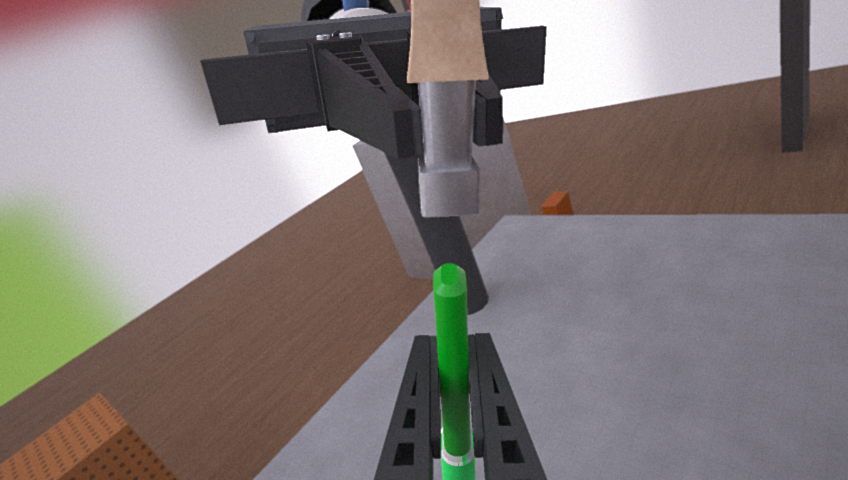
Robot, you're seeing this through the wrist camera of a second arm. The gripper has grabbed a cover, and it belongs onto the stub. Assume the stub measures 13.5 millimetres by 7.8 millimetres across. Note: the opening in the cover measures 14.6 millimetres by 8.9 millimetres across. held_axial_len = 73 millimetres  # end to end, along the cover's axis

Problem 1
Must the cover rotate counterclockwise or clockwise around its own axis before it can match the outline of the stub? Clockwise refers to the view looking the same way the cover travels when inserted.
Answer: Clockwise

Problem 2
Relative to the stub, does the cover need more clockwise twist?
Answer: Yes.

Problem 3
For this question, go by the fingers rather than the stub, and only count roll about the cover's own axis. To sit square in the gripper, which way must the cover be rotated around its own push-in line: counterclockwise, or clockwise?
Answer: It must be rotated counterclockwise, by 11 degrees.

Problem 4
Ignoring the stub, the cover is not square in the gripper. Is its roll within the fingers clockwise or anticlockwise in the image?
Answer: Clockwise

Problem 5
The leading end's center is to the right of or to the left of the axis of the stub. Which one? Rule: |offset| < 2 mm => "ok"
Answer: ok

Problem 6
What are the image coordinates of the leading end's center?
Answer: x=447, y=203

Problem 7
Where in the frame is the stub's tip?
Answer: x=449, y=273

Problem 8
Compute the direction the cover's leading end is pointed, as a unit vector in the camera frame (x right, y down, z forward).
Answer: [0.04, 0.92, 0.40]

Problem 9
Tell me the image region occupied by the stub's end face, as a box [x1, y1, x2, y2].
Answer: [441, 263, 457, 285]

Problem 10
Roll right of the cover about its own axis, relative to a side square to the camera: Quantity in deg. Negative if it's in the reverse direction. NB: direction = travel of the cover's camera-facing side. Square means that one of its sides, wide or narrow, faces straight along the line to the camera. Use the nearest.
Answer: 5

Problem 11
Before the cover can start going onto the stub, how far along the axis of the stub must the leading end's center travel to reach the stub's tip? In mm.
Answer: 12.7 mm

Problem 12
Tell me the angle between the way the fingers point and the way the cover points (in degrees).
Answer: 85 deg

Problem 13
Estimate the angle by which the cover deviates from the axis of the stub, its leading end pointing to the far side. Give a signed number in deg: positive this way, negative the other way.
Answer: -4

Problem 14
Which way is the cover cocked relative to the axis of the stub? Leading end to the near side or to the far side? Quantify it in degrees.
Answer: Near side, 4 deg

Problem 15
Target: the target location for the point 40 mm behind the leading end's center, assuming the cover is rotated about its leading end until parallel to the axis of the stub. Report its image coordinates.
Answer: x=439, y=25

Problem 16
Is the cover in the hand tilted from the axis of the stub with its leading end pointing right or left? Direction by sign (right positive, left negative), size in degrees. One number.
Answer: -1

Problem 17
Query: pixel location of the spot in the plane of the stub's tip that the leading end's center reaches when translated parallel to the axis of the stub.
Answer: x=449, y=247

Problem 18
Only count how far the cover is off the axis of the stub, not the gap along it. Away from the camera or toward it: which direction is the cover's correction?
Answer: Toward the camera.

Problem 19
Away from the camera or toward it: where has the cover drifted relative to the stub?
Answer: Away from it
